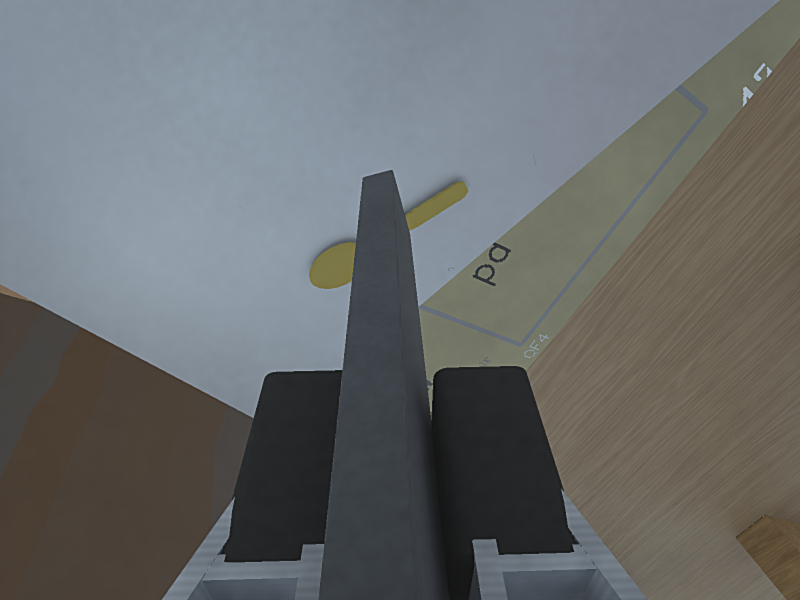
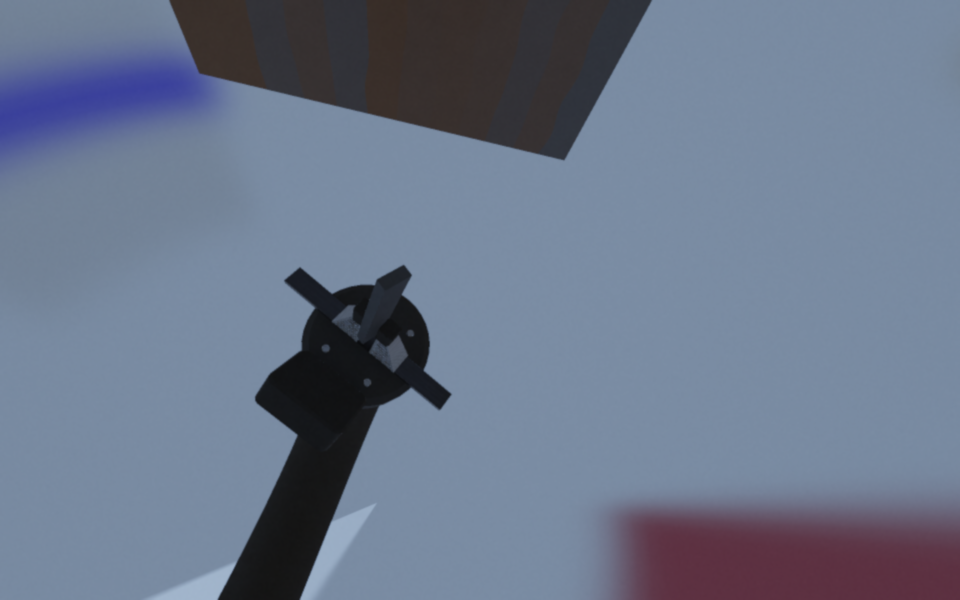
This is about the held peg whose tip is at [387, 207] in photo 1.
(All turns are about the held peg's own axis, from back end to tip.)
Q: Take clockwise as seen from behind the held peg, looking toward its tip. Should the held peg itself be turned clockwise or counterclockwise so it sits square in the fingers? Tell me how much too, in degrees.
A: clockwise, 14°
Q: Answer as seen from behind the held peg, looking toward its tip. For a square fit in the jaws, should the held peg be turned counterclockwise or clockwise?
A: clockwise
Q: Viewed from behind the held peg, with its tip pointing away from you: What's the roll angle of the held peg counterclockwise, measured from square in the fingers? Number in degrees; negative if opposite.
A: 14
